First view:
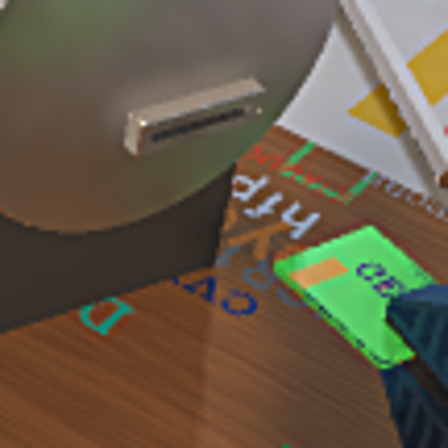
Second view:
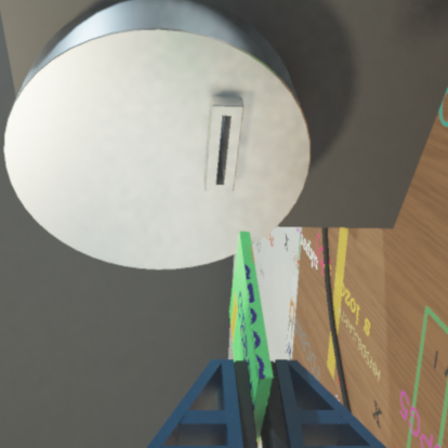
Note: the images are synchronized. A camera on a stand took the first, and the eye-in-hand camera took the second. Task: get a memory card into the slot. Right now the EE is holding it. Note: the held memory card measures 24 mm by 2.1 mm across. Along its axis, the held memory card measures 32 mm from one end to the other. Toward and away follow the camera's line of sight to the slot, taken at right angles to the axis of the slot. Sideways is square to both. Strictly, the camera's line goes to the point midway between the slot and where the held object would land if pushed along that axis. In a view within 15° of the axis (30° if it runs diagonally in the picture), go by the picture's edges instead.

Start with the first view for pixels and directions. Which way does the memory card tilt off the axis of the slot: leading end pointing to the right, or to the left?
Left

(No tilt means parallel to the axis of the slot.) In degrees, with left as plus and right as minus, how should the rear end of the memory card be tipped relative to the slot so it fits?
+3.5°

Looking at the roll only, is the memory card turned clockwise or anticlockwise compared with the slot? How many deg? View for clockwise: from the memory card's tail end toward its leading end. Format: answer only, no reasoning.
Clockwise, 0.1°
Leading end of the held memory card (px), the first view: [321, 247]
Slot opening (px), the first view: [201, 123]
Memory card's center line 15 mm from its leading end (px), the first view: [372, 292]
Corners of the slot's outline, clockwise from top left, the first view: [152, 133], [251, 104], [249, 114], [150, 143]
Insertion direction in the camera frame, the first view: [-0.42, -0.61, 0.67]
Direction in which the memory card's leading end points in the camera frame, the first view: [-0.48, -0.58, 0.66]
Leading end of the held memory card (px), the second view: [239, 272]
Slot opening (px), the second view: [223, 151]
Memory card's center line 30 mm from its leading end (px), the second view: [255, 411]
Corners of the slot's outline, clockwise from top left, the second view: [222, 115], [231, 115], [224, 184], [215, 184]
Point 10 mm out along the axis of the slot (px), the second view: [226, 174]
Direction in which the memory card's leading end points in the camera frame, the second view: [0.01, -0.53, 0.85]
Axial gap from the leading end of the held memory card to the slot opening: 42.5 mm
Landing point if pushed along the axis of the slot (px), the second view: [223, 151]
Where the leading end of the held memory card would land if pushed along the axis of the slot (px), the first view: [201, 124]

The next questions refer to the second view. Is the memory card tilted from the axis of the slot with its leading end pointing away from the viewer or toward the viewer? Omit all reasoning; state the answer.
Away
